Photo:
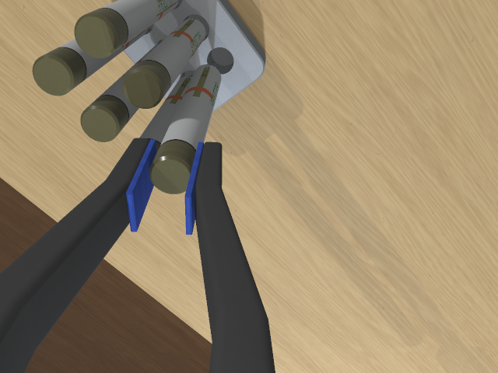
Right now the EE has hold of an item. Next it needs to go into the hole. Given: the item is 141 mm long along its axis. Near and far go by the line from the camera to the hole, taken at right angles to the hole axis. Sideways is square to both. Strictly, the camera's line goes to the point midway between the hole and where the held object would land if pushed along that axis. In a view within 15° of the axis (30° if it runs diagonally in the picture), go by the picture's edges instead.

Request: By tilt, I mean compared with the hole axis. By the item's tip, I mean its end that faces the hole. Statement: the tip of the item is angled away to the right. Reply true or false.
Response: false
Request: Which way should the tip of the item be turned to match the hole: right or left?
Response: Right
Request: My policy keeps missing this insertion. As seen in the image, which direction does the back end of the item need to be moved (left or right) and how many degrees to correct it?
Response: Left, 2 degrees
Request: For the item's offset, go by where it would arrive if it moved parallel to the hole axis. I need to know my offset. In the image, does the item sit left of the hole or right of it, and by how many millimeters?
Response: Left of it, 4 mm
